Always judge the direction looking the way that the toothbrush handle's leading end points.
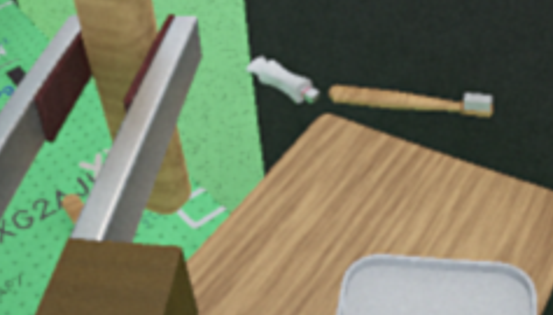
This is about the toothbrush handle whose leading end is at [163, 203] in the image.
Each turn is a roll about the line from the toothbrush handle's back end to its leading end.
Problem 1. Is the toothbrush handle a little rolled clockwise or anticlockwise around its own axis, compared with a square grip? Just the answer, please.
clockwise

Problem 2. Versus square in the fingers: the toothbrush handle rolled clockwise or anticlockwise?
clockwise
